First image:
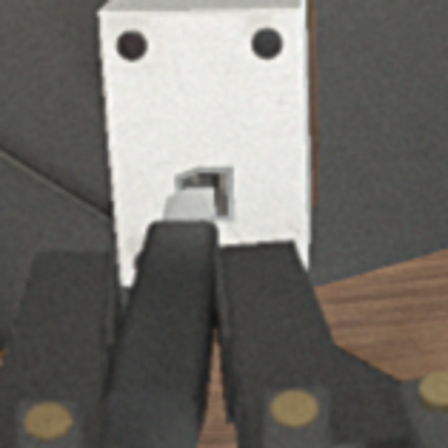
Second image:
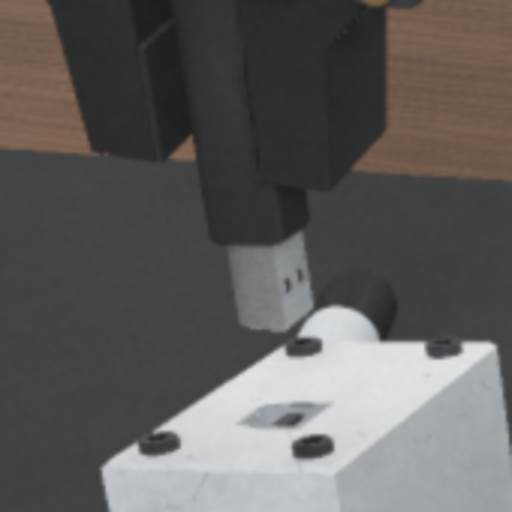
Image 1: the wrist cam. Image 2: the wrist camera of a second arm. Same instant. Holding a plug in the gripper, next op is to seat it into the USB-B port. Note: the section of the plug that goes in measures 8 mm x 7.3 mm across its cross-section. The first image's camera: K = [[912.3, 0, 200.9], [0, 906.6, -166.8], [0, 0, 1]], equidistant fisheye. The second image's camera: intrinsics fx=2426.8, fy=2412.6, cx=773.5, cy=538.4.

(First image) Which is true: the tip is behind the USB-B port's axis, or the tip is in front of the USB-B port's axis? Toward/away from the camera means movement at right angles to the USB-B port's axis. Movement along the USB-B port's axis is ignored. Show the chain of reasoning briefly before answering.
The first image: tip at (191, 210), USB-B port at (204, 195)
The second image: tip at (275, 319), USB-B port at (282, 415)
Let g be the gap along the axis, d the offset away from the first image's camera, and s the offset to the right in the first image
s ≈ -1.3 mm
In the first image it looks 3.0 mm out along the axis: 0.43 g + 0.9 d + 0.01 s = 3.0
In the second image it looks 12.7 mm out along the axis: 0.95 g - 0.2 d - 0.22 s = 12.7
Solving: g = 12.5 mm, d = -2.6 mm
Final answer: in front
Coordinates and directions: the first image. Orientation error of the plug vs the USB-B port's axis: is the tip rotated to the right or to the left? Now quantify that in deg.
left, 4°
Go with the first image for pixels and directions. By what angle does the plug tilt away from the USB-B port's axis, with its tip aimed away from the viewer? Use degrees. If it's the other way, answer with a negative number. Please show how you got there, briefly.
Tip at (191, 210)
30 mm back along its center line: (171, 321)
If it were straight, that would be at (158, 308)
The difference has a component of 9.4 px away from the viewer
At about 6.34 px/mm, that's 9.4 / 6.34 = 1.5 mm
Its rear end leans asin(1.5 / 30) = 3° that way, so its tip points toward the viewer
Final answer: -3
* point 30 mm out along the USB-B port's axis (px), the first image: (178, 281)
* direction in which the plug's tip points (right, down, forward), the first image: [0.07, -0.10, 0.99]
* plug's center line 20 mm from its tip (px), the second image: (251, 173)
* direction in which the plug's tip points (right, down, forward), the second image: [0.06, 0.89, 0.44]
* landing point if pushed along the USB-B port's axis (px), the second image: (290, 408)
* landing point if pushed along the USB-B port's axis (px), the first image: (201, 179)
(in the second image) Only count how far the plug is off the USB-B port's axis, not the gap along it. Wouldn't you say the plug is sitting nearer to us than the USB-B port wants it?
No
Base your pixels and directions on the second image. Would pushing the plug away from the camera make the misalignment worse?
Yes
